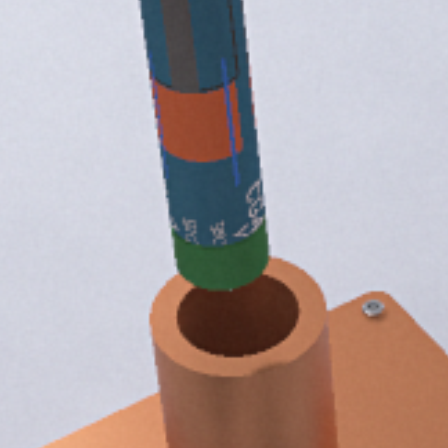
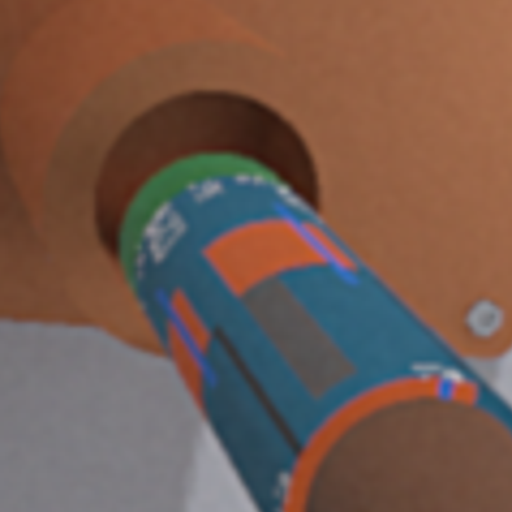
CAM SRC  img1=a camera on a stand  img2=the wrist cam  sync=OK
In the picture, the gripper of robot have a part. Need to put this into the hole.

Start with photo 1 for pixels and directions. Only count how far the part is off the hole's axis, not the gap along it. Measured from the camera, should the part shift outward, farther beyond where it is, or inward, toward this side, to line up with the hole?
Outward

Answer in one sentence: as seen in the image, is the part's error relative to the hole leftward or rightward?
Its error is leftward.

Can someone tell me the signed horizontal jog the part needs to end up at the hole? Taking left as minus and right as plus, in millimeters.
+2 mm

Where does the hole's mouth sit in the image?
(237, 313)

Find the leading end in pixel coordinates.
(223, 261)

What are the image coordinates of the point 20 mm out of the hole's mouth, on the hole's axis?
(228, 232)

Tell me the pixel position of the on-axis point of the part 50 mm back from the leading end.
(195, 40)

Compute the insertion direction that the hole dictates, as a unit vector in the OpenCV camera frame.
[0.05, 0.63, 0.78]

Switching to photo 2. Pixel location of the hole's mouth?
(208, 202)

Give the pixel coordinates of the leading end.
(210, 242)

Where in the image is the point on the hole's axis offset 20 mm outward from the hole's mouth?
(246, 246)

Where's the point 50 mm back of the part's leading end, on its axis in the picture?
(326, 391)

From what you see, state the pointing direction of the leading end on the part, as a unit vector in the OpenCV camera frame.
[-0.27, -0.15, 0.95]

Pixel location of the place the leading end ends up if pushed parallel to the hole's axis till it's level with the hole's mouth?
(184, 209)

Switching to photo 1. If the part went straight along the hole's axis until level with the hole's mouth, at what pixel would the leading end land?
(230, 321)

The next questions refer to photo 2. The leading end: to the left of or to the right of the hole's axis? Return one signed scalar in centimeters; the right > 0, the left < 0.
-0.2
